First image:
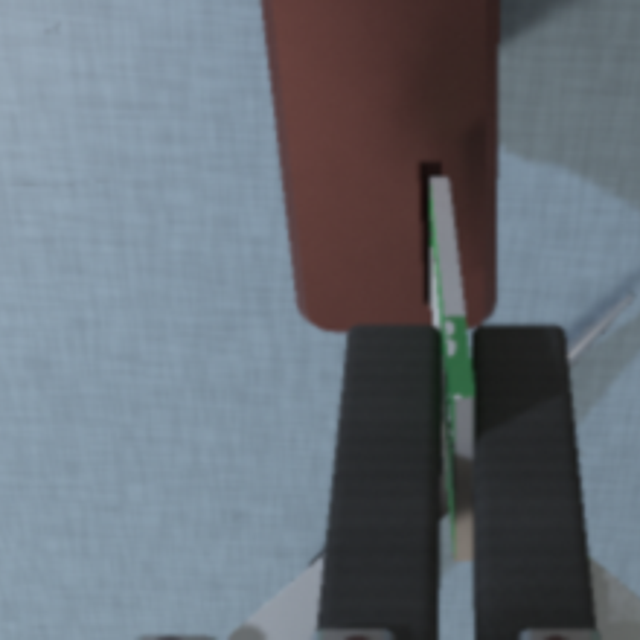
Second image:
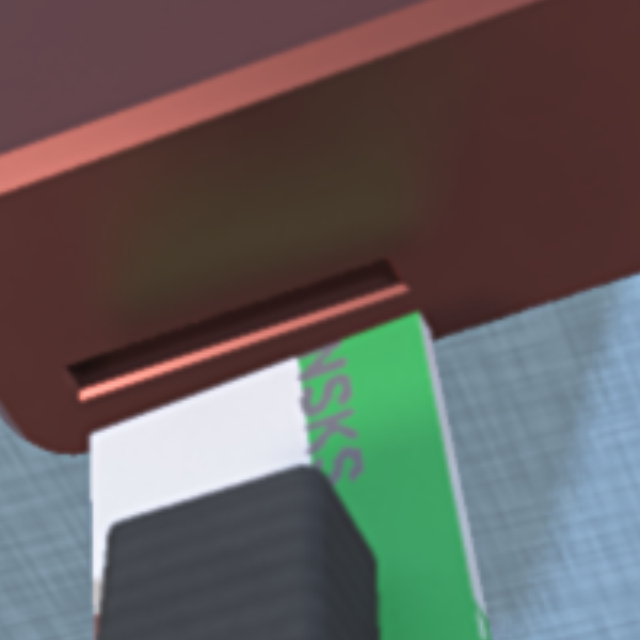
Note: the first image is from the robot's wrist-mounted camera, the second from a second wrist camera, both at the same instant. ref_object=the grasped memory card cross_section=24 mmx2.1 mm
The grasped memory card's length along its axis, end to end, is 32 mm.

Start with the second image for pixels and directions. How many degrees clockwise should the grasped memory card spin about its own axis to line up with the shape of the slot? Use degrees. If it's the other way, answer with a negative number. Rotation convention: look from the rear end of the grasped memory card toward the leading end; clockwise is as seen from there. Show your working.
Across its leading end, its midline runs from [97, 441] to [423, 319]
Matched to the slot, that would run from [98, 442] to [422, 318]
So it's rolled about 1° clockwise
Answer: -1
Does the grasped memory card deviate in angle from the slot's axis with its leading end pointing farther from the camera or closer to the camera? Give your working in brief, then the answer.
If it were straight, the grasped memory card would be seen about 46° from end-on
It's seen about 49° from end-on
Its rear end leans 49 - 46 = 3° farther from the camera, so its leading end points closer to the camera
Answer: Closer
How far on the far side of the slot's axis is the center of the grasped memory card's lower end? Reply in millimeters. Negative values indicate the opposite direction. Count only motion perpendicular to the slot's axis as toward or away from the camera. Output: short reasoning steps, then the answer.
The second image: leading end at [258, 381], slot at [231, 329]
The first image: leading end at [440, 253], slot at [433, 236]
Let g be the gap along the axis, d the offset away from the second image's camera, and s the offset to the right in the second image
s ≈ 2.0 mm
In the second image it looks 3.3 mm out along the axis: 0.7 g + 0.72 d - 0.01 s = 3.3
In the first image it looks 0.9 mm across the axis (right is positive): 0.92 d + 0.4 s = 0.9
Solving: g = 4.6 mm, d = 0.1 mm
Answer: 0.1
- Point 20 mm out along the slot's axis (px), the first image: [429, 367]
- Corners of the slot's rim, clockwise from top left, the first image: [420, 163], [441, 163], [444, 303], [425, 303]
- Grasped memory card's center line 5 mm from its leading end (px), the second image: [264, 441]
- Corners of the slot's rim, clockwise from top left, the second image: [64, 370], [387, 261], [402, 287], [81, 394]
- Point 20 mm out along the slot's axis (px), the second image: [223, 567]
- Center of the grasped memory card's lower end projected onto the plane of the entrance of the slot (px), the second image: [259, 332]
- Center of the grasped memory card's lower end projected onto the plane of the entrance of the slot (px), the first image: [440, 226]
